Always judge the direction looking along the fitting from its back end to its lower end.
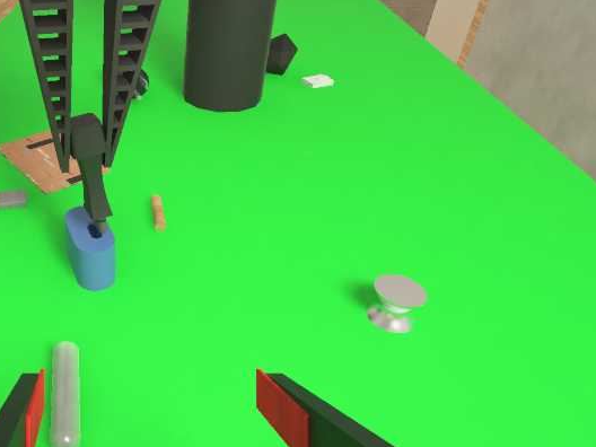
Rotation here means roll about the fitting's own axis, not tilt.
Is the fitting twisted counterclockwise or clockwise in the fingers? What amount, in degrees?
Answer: 1.4° counterclockwise
